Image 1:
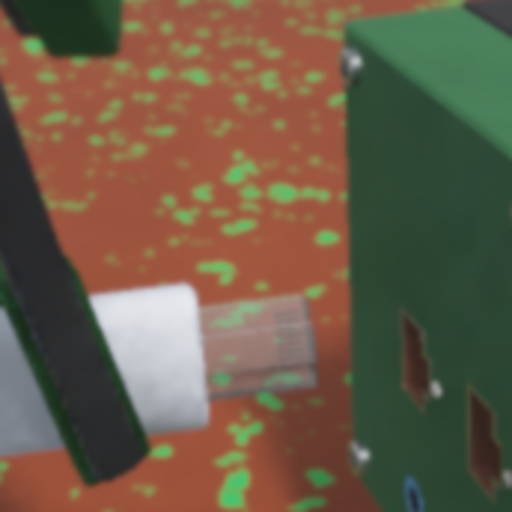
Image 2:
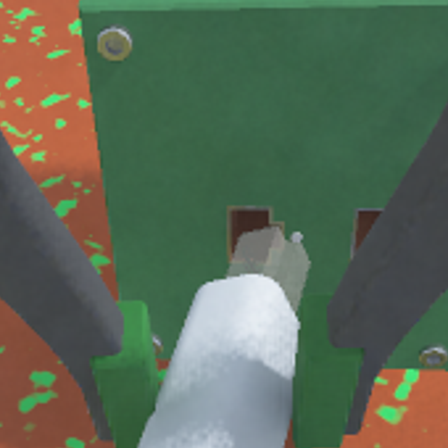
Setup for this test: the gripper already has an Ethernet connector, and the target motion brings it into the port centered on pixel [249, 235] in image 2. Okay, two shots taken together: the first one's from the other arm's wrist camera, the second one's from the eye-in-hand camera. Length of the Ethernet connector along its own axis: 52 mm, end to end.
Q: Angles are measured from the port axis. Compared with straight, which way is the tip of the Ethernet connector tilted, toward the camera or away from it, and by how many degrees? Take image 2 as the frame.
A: Toward the camera, 2°

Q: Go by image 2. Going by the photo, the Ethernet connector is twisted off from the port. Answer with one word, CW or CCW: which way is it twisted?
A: CCW

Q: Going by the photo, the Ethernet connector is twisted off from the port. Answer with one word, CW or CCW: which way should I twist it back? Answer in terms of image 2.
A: CW

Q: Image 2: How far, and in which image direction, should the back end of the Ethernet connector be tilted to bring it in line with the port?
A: 9° to the right

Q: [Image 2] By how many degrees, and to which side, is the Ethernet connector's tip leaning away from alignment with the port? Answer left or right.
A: 9 degrees, right

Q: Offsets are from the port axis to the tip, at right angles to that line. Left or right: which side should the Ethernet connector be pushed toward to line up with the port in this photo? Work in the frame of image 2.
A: left

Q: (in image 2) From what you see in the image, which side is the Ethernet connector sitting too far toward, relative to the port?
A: The right

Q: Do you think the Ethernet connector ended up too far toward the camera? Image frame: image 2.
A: Yes

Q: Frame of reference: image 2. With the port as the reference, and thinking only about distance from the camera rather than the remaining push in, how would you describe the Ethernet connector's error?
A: Closer to the camera than the target
